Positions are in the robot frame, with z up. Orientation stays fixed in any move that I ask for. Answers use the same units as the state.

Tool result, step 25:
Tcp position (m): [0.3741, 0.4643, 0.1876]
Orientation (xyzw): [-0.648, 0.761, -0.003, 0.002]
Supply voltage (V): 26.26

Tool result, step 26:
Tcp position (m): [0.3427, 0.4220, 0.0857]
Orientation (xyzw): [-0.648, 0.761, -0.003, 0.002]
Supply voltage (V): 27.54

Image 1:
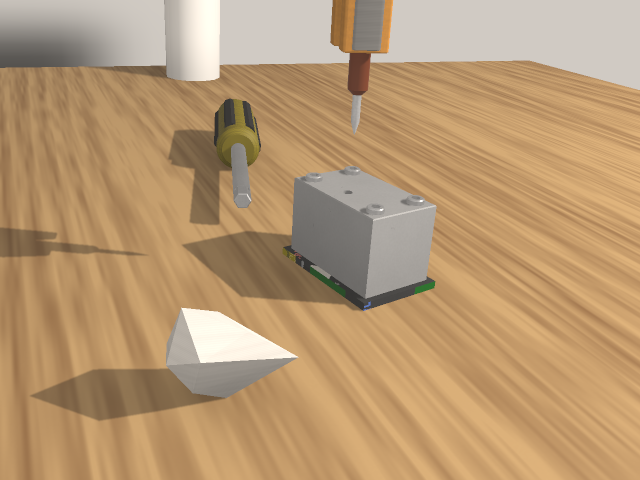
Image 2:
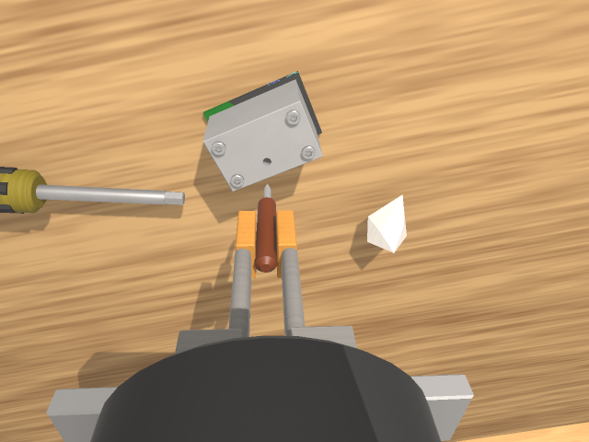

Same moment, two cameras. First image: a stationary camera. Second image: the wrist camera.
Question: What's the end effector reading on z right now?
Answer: 0.0857
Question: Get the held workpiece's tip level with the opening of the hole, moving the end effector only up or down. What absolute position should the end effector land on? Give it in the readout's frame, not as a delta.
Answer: [0.3427, 0.4220, 0.0635]
